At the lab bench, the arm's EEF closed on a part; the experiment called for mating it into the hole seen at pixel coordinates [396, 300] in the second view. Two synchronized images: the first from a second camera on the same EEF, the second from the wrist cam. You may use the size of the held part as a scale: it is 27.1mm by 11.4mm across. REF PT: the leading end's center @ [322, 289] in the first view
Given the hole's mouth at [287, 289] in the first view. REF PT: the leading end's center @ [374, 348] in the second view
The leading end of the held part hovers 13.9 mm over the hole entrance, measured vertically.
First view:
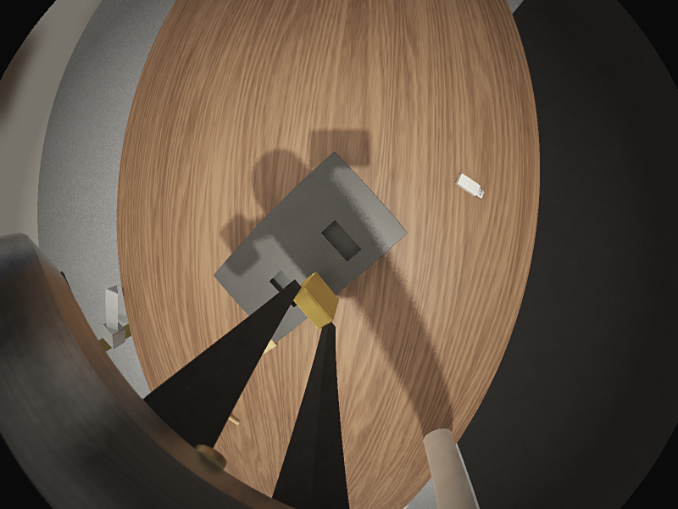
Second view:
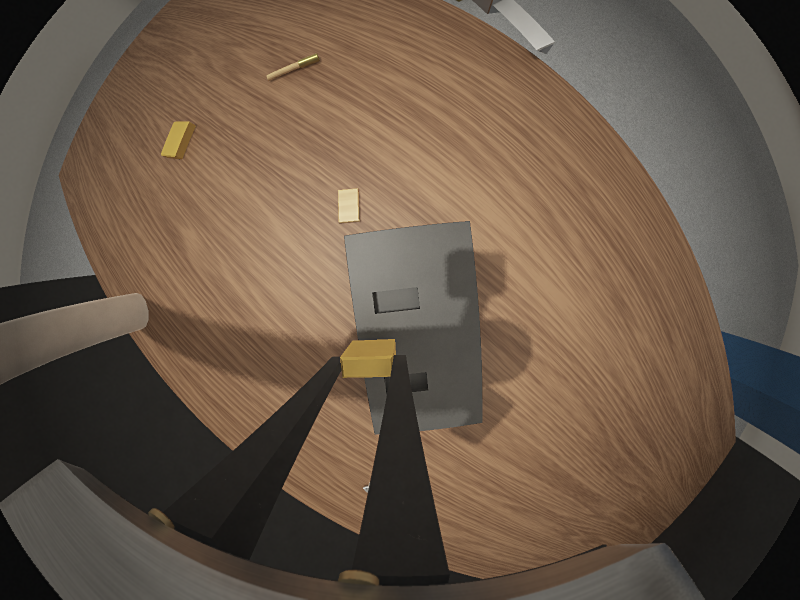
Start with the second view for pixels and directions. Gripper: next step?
Twist the part 4 degrees anticlockwise, as seen from its tail end. Move the part 13.3 mm to the right and 28.7 mm toward the top of the picture. Then push it straight in.
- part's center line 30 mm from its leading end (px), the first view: [313, 304]
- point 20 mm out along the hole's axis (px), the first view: [280, 297]
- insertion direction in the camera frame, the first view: [0.08, -0.18, 0.98]
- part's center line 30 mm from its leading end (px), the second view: [368, 362]
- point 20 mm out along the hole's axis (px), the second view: [394, 305]
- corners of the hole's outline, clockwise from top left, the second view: [372, 292], [417, 287], [420, 308], [374, 313]
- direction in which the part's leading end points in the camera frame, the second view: [0.02, -0.10, 0.99]
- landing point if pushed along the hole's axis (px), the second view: [376, 342]
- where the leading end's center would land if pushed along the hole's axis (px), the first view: [324, 284]
